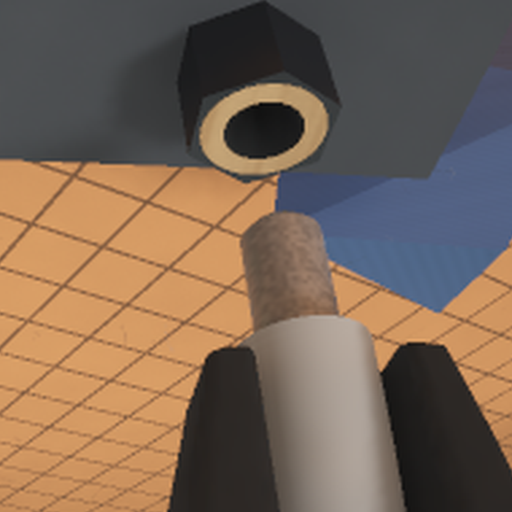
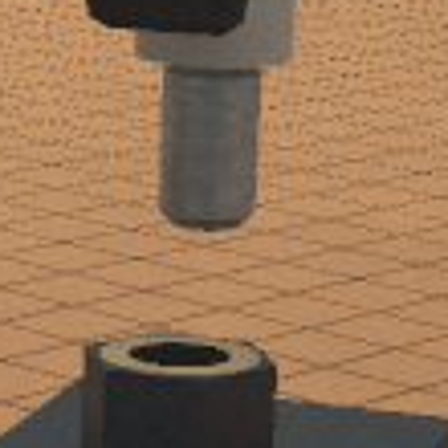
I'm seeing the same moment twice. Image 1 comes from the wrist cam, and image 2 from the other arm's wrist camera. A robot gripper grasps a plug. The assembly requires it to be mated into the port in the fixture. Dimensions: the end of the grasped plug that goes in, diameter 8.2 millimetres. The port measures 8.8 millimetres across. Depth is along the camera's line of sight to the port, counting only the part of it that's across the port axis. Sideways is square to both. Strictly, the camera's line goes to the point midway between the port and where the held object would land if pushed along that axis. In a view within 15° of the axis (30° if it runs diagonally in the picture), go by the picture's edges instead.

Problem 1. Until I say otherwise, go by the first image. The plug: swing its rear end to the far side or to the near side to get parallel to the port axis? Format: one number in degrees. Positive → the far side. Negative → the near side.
0
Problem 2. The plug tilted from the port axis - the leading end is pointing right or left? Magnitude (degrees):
0°
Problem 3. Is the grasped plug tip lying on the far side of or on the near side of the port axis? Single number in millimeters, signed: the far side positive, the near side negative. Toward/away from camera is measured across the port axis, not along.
1.6
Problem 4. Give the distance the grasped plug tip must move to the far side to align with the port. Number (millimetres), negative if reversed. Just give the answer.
-1.6
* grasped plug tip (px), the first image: (278, 228)
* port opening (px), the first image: (264, 131)
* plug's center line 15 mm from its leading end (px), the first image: (303, 363)
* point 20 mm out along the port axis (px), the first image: (298, 292)
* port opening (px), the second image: (179, 355)
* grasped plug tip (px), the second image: (205, 224)
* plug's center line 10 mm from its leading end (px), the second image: (210, 104)
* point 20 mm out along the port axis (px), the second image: (189, 120)
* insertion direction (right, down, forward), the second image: [-0.03, 0.94, 0.35]
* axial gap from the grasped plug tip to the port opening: 11.4 mm
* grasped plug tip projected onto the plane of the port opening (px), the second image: (199, 357)
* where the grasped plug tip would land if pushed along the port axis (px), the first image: (260, 142)
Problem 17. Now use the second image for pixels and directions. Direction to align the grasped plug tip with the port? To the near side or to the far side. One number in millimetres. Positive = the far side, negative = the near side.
0.4
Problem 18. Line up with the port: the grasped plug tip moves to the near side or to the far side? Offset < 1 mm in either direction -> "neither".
neither
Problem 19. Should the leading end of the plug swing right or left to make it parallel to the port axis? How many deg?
0°
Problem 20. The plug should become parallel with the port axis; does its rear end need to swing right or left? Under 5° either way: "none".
none
